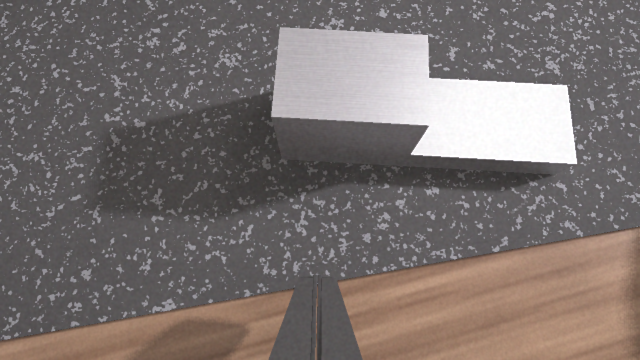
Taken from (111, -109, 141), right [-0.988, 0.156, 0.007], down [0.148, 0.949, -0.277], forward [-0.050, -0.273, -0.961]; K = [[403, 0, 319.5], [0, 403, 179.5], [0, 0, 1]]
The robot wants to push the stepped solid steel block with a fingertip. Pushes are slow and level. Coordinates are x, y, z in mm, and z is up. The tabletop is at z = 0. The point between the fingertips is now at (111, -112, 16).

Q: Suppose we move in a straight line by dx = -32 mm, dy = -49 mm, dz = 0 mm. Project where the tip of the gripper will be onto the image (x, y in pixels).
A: (387, 123)

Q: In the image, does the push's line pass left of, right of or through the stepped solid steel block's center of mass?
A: Through it

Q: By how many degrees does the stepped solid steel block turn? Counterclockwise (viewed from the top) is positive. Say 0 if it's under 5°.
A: 0

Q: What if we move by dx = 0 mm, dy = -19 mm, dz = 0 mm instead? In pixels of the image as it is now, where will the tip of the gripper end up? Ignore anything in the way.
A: (308, 226)
